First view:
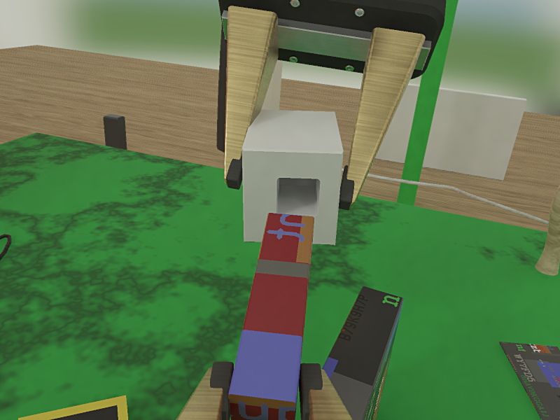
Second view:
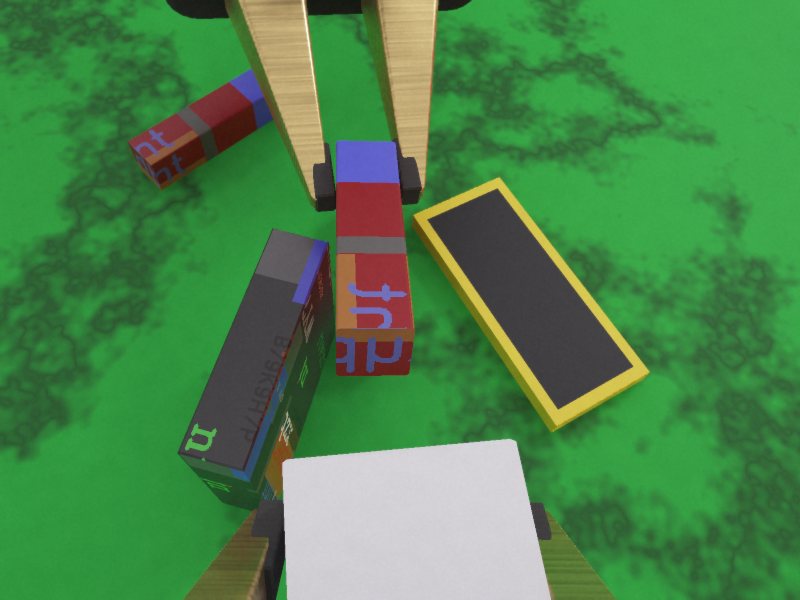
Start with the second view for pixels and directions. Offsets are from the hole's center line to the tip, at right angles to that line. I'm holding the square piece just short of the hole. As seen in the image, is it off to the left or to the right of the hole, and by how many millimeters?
To the right, 2.8 mm
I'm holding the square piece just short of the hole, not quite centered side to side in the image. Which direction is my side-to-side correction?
Leftward.
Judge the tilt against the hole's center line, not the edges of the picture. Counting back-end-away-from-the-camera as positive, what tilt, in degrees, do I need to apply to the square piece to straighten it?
-12.4 degrees
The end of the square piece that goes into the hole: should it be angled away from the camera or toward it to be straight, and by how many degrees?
Away from the camera, 12.4°
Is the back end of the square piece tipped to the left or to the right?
right
